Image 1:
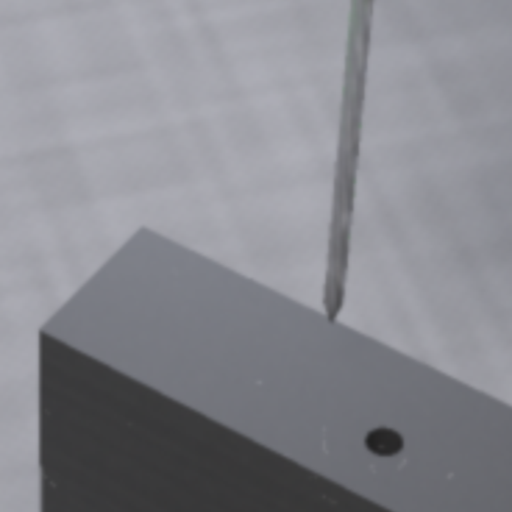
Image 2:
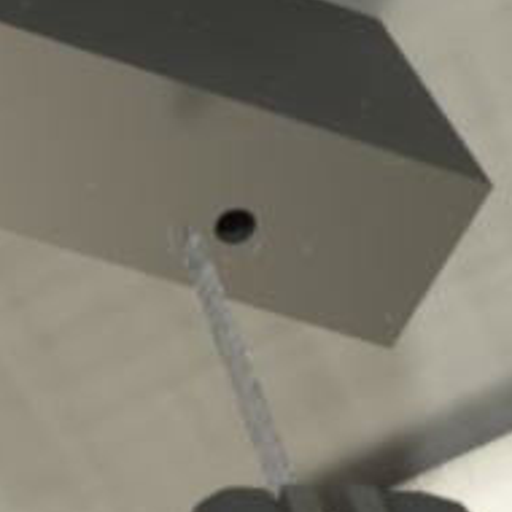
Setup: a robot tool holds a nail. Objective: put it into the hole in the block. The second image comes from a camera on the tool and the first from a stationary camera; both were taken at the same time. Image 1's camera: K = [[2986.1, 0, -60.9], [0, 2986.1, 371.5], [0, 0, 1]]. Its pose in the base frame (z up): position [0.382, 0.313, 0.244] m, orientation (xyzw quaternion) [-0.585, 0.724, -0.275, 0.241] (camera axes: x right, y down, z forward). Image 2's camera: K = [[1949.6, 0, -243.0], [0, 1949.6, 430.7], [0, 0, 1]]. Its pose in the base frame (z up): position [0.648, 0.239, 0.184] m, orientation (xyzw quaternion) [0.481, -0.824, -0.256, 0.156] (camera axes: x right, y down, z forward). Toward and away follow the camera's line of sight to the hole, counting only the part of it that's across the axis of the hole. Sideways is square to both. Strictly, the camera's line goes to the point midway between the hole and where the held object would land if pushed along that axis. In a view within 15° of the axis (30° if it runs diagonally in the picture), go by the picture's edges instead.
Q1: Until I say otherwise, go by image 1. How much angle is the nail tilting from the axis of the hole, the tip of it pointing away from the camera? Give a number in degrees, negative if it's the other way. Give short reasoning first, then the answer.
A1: If it were straight, the nail would be seen about 44° from end-on
It's seen about 43° from end-on
Its rear end leans 44 - 43 = 1° nearer to the camera, so its tip points further from the camera
=> +1

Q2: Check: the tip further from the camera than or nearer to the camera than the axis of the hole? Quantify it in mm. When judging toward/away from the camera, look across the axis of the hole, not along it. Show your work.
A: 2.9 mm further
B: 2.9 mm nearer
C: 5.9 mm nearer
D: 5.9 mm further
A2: Image 1: tip at [331, 322], hole at [384, 442]
Image 2: tip at [184, 226], hole at [235, 226]
Let g be the gap along the axis, d the offset away from image 1's camera, and s the offset to the right in image 1
s ≈ -6.0 mm
In image 1 it looks 10.3 mm out along the axis: 0.67 g + 0.74 d + 0.01 s = 10.3
In image 2 it looks -1.7 mm out along the axis: 0.53 g - 0.8 d + 0.29 s = -1.7
Solving: g = 9.0 mm, d = 5.9 mm
=> D

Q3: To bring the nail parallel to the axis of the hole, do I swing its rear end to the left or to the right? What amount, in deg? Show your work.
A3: Tip at [331, 322]
30 mm back along its center line: [354, 80]
If it were straight, that would be at [355, 76]
The difference has a component of 0.6 px to the left
At about 11.93 px/mm, that's 0.6 / 11.93 = 0.1 mm
Its rear end leans asin(0.1 / 30) = 0° that way
=> 0 degrees
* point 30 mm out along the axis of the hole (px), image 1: [412, 208]
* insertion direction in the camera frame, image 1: [0.03, 0.68, 0.73]
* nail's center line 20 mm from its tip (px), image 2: [236, 362]
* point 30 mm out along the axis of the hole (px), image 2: [321, 423]
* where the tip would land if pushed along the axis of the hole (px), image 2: [164, 175]
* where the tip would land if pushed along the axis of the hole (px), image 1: [325, 388]
